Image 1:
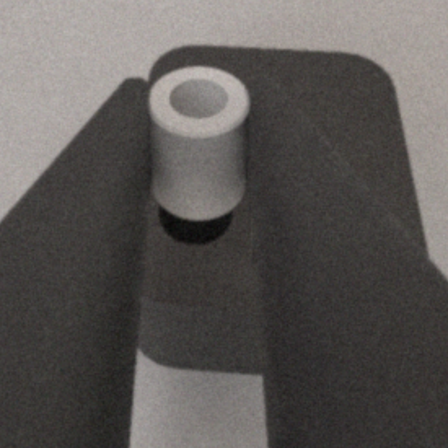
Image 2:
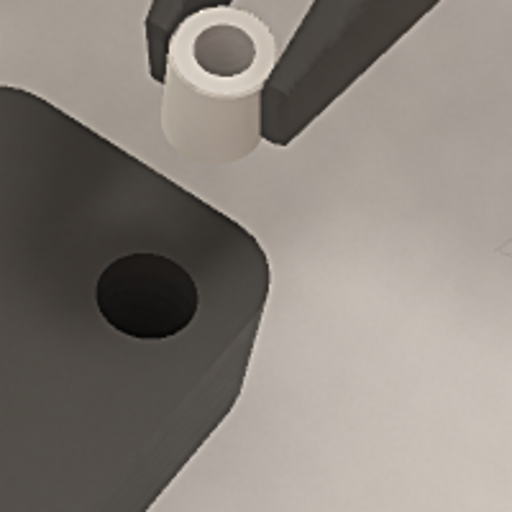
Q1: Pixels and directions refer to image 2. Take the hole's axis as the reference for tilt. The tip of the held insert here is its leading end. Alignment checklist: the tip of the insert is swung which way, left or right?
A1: right
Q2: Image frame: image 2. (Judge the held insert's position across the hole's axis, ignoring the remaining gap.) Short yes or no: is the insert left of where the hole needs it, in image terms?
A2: No
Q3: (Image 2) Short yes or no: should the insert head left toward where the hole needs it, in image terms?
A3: Yes
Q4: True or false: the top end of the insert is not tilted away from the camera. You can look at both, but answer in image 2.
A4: True
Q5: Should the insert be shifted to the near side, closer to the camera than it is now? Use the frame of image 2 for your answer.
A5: Yes
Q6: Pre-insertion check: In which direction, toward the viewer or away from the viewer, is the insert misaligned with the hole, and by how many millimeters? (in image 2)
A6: Away from the viewer, 11 mm
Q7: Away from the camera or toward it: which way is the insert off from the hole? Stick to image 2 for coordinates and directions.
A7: away
